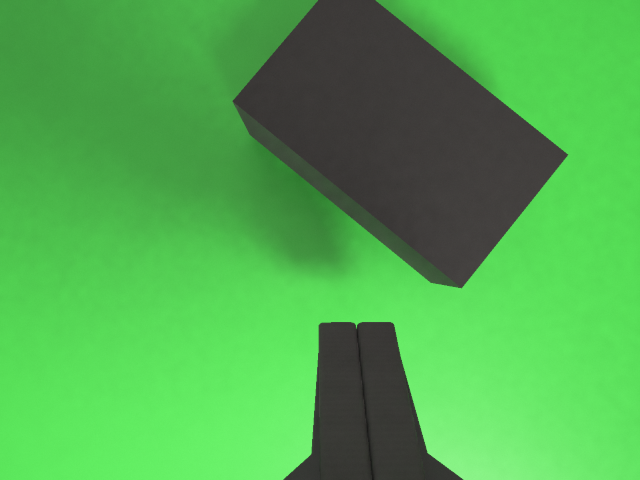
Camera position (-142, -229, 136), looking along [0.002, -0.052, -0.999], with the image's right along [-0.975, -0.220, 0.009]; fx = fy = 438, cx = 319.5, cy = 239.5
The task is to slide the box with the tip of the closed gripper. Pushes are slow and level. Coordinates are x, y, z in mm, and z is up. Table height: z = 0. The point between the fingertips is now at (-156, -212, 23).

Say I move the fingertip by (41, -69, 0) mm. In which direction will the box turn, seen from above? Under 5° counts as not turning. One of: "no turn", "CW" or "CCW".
CW
